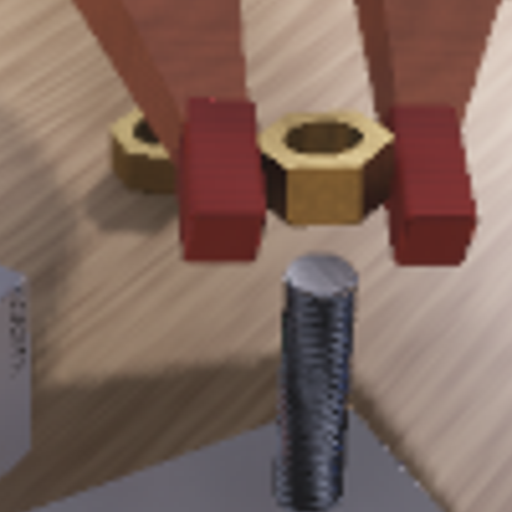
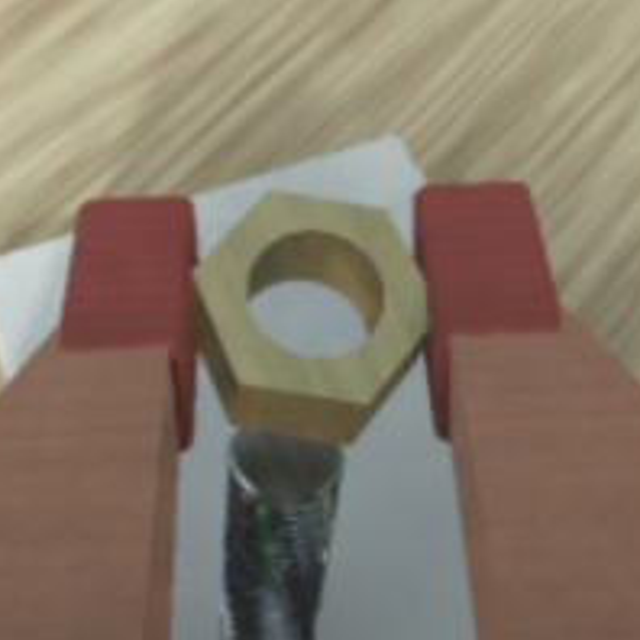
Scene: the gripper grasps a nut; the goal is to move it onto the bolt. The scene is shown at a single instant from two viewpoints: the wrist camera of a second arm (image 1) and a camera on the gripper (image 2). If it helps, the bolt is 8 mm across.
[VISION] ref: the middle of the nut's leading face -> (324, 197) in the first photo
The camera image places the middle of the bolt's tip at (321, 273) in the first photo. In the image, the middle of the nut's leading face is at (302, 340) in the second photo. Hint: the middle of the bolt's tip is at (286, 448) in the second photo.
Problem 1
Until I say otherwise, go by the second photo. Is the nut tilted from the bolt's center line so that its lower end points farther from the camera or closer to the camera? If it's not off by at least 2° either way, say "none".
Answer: Farther

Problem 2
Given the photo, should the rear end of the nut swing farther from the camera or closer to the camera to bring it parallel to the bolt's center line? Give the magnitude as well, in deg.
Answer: 7° farther

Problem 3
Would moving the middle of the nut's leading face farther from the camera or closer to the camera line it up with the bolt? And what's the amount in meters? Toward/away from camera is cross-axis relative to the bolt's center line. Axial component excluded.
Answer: 0.0016 m closer

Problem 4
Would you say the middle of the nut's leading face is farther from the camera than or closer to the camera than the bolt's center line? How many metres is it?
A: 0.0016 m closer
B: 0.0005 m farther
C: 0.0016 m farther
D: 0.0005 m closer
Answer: C

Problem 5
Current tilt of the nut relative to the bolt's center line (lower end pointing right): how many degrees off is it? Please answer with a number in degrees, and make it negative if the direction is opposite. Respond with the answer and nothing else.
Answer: -4
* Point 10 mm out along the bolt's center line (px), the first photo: (326, 195)
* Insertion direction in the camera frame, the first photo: [-0.08, 0.89, 0.45]
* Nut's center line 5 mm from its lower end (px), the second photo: (312, 305)
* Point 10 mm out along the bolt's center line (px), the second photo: (294, 370)
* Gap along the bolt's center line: 0.0109 m
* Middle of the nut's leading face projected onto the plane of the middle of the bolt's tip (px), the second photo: (293, 427)
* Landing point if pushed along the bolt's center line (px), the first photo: (319, 282)
